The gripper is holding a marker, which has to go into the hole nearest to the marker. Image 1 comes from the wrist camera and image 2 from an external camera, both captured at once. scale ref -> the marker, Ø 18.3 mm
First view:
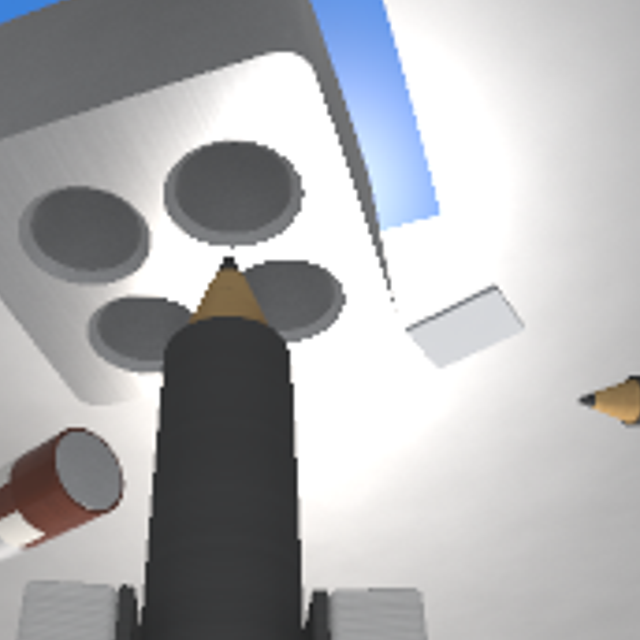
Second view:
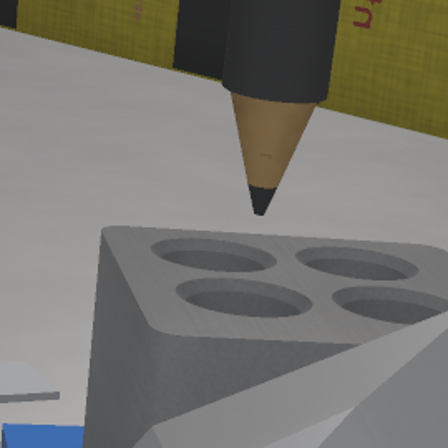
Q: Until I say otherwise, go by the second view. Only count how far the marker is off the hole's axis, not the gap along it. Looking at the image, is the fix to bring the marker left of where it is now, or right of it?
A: The fix is to bring it left.
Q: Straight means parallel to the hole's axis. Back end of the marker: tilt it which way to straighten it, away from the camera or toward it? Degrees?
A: Away from the camera, 3°
